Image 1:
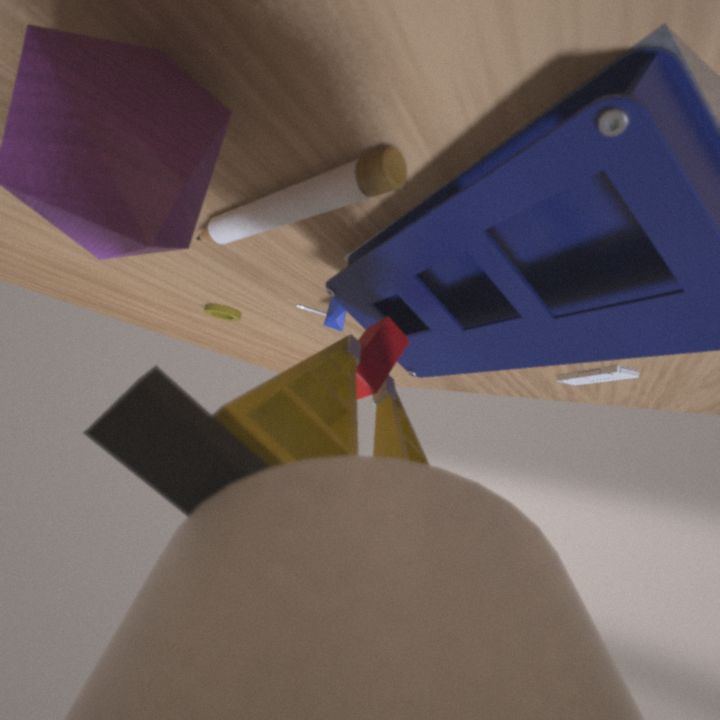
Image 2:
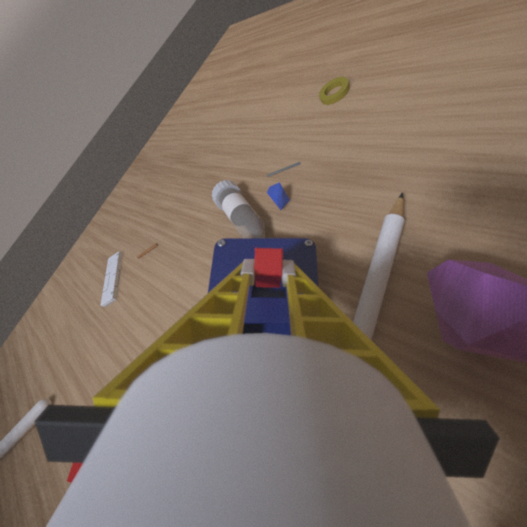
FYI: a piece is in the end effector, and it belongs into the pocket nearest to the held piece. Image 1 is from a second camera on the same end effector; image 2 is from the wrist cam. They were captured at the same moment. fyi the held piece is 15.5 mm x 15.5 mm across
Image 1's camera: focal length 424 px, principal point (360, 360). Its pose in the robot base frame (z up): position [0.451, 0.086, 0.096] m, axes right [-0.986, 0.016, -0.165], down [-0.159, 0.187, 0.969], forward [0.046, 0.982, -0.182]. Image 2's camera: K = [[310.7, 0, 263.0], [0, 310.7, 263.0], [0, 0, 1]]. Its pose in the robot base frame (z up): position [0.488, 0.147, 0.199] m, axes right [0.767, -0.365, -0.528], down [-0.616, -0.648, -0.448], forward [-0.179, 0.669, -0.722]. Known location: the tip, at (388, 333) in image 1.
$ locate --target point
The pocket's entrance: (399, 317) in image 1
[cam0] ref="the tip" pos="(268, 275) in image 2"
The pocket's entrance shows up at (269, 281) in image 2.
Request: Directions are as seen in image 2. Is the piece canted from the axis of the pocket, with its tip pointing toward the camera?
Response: No
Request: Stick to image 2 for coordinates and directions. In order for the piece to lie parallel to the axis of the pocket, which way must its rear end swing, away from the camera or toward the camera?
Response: Away
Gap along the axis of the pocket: 10.9 mm
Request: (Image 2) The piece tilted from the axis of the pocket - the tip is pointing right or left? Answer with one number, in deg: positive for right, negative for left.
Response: -2
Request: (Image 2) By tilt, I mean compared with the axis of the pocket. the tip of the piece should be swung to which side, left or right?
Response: right
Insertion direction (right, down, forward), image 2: [0.06, 0.51, 0.86]
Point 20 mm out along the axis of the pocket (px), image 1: (376, 348)
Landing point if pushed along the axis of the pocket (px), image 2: (268, 283)
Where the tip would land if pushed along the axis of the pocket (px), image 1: (401, 316)
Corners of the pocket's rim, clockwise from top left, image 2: (253, 266), (285, 267), (285, 296), (251, 296)
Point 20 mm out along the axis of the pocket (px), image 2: (267, 267)
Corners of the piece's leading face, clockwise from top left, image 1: (369, 327), (388, 317), (408, 339), (389, 348)
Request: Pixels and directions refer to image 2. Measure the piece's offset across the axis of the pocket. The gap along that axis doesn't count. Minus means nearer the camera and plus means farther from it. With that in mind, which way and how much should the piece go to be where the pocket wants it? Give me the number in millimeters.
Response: +1.5 mm
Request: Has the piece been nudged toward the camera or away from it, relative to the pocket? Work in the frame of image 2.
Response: Toward it
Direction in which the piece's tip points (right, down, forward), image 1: [0.47, -0.66, 0.59]
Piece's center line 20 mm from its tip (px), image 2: (268, 268)
